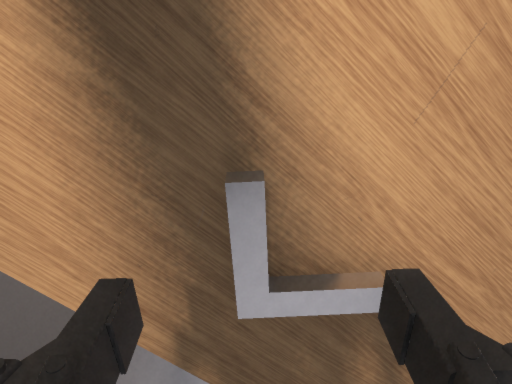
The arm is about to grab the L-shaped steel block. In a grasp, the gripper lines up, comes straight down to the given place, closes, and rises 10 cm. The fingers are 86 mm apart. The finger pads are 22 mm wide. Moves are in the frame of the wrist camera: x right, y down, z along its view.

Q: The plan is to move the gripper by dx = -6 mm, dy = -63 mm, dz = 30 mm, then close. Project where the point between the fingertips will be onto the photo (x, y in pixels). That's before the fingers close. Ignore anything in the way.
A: (246, 134)

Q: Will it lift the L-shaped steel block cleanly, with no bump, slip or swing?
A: No.

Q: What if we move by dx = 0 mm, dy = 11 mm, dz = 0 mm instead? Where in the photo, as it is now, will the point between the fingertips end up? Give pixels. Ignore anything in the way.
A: (259, 328)

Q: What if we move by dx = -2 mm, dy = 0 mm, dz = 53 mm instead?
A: (255, 265)
